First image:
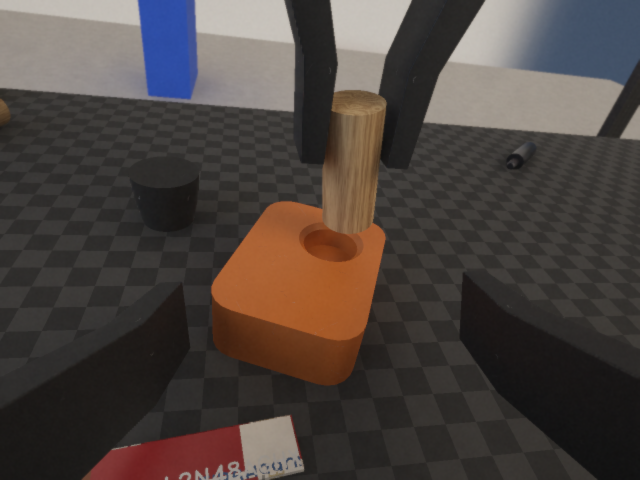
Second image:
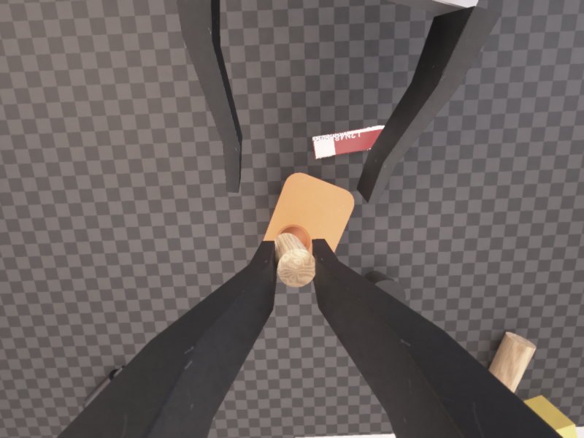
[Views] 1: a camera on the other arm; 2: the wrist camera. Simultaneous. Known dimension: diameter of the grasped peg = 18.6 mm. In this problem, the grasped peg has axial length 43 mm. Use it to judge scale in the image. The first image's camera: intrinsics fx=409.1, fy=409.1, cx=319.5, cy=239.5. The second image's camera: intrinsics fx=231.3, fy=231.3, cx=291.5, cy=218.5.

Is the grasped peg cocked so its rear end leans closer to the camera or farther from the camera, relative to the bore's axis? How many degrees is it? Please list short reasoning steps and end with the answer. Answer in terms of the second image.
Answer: Leading end at (286, 247)
30 mm back along its center line: (293, 260)
If it were straight, that would be at (285, 264)
The difference has a component of 3.9 px closer to the camera
At about 1.81 px/mm, that's 3.9 / 1.81 = 2.2 mm
Its rear end leans asin(2.2 / 30) = 4° that way, so its leading end points farther from the camera
Answer: closer, 4°
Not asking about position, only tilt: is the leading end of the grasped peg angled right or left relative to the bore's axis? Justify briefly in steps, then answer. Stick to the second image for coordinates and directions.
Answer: Leading end at (286, 247)
30 mm back along its center line: (293, 260)
If it were straight, that would be at (285, 264)
The difference has a component of 7.9 px right
At about 1.9 px/mm, that's 7.9 / 1.9 = 4.2 mm
Its rear end leans asin(4.2 / 30) = 8° that way, so its leading end points left
Answer: left
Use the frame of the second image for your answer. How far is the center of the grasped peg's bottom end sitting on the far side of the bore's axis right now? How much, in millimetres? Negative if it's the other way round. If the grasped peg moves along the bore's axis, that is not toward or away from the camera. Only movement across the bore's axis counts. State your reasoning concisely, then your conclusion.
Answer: The second image: leading end at (286, 247), bore at (292, 241)
The first image: leading end at (347, 217), bore at (331, 240)
Let g be the gap along the axis, d the offset away from the second image's camera, and s the offset to the right in the second image
s ≈ -4.5 mm
In the second image it looks 3.3 mm out along the axis: 0.28 g + 0.96 d + 0.05 s = 3.3
In the first image it looks 9.5 mm out along the axis: 0.81 g + 0.57 d - 0.13 s = 9.5
Solving: g = 10.6 mm, d = 0.6 mm
Answer: 0.6
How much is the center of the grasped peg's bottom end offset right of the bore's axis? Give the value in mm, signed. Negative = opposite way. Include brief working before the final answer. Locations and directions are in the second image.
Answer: Leading end at (286, 247), bore at (292, 241)
Gap along the axis ≈ 10.6 mm
Pushed straight in, it lands at (286, 242)
Its miss has a component of 6.4 px left
Scale that way ≈ 1.43 px/mm
Offset = 6.4 / 1.43 = 4.5 mm
Answer: -4.5
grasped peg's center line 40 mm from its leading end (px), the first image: (354, 112)
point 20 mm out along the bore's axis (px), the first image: (340, 195)
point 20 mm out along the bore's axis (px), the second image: (293, 250)
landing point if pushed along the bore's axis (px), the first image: (342, 240)
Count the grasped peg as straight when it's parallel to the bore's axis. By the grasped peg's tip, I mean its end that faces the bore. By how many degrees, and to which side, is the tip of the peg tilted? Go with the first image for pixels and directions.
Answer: 7° to the right
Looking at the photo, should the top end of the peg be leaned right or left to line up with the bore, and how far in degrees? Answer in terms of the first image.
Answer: Right, 7°
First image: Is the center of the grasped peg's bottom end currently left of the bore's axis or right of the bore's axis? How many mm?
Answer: right, 4.2 mm
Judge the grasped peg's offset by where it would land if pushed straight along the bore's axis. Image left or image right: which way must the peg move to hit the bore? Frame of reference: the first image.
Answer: Image left
